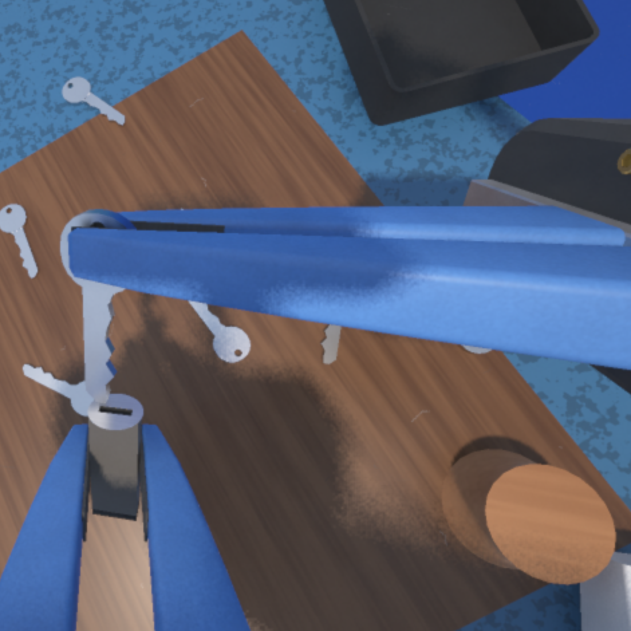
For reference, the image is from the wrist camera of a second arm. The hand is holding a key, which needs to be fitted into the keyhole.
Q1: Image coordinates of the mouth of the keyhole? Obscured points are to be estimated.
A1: x=115, y=410

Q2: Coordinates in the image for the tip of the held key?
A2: x=102, y=400

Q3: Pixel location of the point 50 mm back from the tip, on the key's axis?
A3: x=101, y=218

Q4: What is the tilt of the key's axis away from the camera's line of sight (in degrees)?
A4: 49°

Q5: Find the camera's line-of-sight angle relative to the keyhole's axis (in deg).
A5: 51°

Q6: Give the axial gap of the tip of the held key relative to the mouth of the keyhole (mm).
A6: 1.0 mm

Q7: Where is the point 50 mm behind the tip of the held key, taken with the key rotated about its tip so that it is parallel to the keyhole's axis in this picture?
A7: x=98, y=215

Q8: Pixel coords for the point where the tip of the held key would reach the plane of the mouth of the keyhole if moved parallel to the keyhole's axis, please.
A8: x=102, y=403

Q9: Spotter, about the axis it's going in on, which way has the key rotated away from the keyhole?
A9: Clockwise

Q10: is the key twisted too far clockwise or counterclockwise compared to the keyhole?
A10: clockwise

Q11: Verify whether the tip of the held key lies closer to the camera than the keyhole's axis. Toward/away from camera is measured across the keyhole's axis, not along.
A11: No

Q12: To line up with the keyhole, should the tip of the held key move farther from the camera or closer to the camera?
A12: Closer

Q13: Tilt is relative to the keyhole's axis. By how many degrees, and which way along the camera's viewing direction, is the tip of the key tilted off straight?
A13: 3° away from the camera

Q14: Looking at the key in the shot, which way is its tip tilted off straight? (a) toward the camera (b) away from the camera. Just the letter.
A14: b

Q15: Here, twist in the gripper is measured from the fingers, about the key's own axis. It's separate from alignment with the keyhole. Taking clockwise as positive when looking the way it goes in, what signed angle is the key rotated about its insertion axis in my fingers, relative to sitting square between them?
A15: 11°

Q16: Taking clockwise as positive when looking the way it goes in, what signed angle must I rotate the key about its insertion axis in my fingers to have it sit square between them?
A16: -11°

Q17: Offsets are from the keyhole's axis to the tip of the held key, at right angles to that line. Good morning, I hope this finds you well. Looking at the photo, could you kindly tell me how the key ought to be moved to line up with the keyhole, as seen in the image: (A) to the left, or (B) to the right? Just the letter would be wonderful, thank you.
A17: B

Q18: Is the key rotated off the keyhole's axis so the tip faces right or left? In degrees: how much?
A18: Left, 1°
